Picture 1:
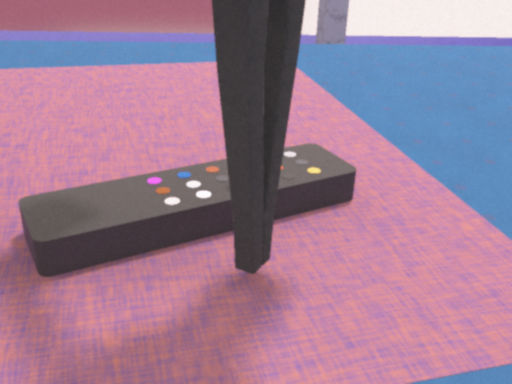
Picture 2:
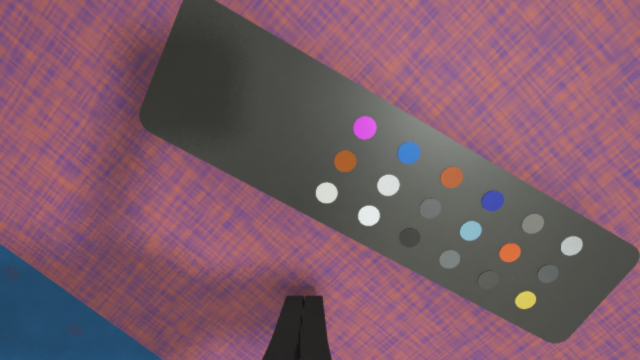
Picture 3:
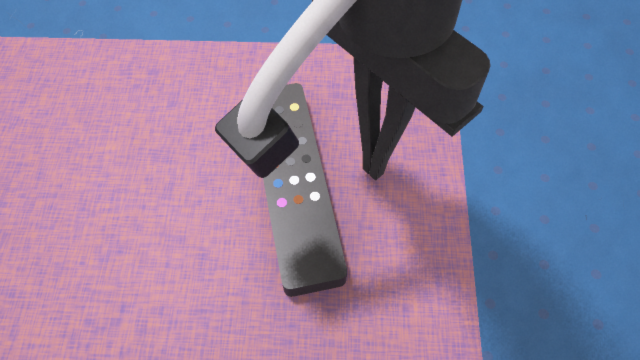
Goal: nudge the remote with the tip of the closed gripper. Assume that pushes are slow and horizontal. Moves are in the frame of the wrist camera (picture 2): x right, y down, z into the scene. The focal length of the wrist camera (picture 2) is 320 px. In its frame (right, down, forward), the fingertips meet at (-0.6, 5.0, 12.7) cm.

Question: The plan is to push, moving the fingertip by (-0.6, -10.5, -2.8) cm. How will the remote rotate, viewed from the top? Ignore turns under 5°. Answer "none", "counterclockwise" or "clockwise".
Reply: clockwise

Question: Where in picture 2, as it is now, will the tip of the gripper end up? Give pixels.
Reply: (280, 2)

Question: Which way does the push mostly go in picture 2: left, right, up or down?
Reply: up

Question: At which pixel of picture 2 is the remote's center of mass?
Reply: (393, 183)

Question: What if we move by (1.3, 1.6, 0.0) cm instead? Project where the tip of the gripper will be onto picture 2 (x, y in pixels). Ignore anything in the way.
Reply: (337, 347)
